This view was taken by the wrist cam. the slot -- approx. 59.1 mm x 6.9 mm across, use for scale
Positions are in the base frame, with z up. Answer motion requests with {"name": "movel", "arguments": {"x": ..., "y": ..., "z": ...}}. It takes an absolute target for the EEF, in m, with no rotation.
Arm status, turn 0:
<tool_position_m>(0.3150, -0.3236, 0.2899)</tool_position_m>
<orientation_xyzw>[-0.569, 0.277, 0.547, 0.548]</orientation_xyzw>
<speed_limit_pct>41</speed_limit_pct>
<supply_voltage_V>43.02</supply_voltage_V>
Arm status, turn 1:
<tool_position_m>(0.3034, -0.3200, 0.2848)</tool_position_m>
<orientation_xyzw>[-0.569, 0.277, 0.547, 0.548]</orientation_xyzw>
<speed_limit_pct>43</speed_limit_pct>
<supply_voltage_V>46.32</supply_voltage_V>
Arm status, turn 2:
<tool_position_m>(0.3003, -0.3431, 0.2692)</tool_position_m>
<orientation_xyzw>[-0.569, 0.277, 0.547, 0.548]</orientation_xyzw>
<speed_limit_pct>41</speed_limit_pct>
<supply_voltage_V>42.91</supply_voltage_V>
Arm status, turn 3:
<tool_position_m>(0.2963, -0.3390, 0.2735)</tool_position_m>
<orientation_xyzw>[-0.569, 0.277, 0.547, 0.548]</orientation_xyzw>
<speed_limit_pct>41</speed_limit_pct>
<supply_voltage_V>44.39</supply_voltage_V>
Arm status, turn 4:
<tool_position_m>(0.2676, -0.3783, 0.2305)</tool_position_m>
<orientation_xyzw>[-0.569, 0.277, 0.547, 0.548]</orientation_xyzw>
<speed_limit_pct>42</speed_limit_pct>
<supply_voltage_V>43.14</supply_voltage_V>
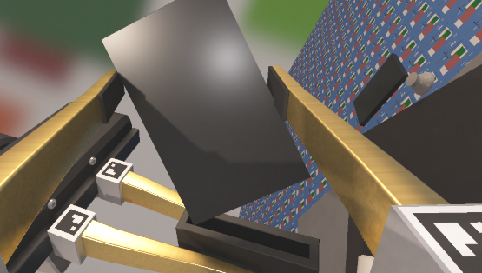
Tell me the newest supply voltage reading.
43.14 V
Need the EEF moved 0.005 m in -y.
{"name": "movel", "arguments": {"x": 0.2676, "y": -0.3833, "z": 0.2305}}
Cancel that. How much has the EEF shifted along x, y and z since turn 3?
(-0.0287, -0.0393, -0.0430)
